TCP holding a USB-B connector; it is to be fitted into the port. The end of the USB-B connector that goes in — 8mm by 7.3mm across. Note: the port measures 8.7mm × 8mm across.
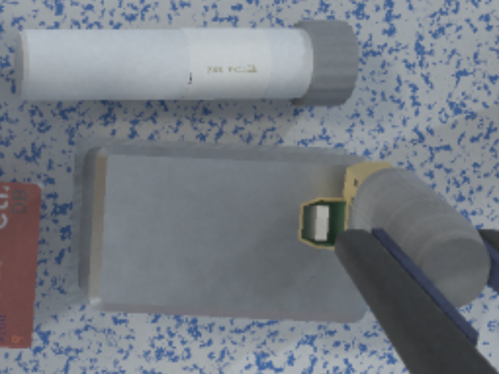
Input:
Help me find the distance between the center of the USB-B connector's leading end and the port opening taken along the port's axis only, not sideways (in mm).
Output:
3.5
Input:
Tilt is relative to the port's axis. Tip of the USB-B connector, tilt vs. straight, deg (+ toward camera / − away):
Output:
3°
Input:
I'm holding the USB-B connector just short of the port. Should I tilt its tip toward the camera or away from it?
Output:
Away from the camera.
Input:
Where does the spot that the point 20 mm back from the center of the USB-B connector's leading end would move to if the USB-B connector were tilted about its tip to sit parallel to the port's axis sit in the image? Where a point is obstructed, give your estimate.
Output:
(405, 183)
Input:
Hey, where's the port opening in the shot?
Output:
(323, 223)
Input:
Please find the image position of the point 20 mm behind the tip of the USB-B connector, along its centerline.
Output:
(403, 222)
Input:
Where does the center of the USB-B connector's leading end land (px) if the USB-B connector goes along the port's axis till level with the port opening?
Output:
(357, 181)
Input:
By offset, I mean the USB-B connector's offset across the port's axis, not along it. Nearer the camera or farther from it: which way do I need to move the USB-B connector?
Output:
Nearer the camera.
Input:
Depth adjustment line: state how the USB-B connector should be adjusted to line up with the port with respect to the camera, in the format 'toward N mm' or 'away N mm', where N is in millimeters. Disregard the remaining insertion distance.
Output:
toward 5.4 mm
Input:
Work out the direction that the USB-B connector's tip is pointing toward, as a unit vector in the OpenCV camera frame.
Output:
[0.00, -0.38, 0.92]
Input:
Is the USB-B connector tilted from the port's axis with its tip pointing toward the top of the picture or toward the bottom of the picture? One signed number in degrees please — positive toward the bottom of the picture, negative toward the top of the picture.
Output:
-19
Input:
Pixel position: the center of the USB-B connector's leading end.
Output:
(364, 181)
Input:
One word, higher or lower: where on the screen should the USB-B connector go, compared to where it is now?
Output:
lower
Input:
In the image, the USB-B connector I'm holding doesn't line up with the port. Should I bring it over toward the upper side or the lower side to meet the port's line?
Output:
lower
